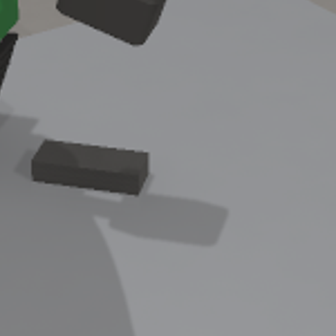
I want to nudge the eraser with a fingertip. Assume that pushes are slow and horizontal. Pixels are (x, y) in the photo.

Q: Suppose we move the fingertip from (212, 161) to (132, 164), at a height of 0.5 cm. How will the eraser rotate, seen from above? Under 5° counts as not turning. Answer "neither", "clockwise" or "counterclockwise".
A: neither
